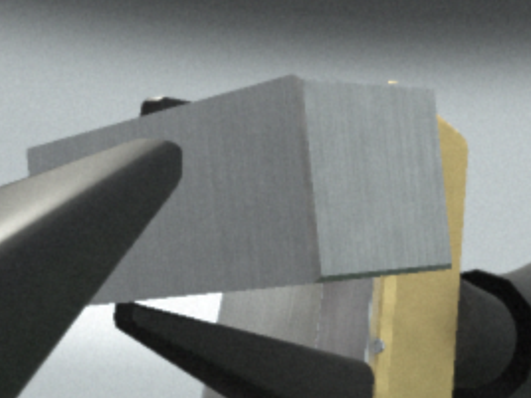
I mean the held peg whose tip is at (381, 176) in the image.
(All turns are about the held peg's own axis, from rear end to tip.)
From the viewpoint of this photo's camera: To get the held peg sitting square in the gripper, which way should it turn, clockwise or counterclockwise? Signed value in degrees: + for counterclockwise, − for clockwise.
-14

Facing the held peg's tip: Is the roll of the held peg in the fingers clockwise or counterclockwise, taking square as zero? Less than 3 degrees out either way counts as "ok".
Counterclockwise

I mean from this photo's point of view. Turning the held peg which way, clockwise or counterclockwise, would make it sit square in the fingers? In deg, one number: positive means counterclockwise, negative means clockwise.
-14

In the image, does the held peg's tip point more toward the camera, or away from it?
Toward
